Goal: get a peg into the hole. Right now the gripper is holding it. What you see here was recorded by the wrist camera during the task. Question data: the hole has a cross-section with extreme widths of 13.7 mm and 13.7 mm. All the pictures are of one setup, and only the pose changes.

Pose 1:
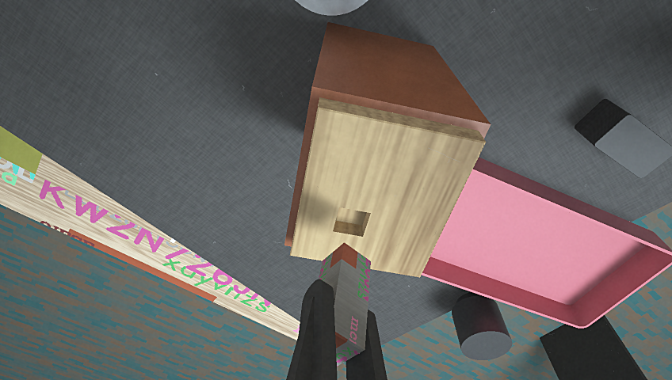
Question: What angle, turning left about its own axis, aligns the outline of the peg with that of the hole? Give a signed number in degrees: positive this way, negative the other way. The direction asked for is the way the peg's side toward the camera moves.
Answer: 27
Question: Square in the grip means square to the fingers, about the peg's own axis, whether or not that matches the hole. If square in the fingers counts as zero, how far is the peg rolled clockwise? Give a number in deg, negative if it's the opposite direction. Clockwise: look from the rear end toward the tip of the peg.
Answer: 0
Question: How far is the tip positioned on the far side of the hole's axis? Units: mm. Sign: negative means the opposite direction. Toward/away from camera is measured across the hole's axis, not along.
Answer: 1.7
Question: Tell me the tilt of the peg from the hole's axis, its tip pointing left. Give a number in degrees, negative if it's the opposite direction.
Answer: -5
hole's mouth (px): (351, 222)

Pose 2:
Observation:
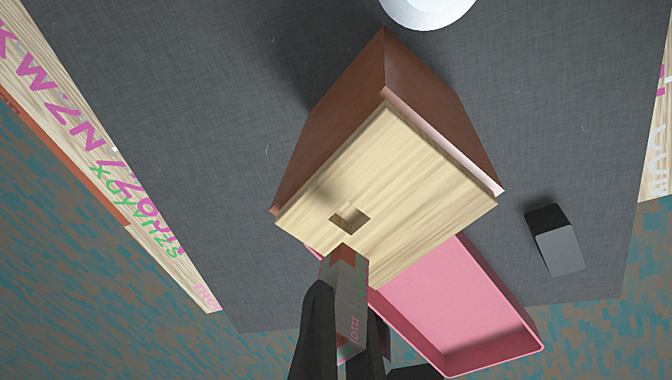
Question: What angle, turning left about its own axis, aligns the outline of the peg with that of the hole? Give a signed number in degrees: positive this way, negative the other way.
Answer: 0
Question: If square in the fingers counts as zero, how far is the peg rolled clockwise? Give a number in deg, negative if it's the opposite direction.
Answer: 0
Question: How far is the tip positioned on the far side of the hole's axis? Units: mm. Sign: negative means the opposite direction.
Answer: 0.0
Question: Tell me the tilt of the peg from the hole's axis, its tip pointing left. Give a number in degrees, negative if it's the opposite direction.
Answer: 0
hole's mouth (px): (349, 219)
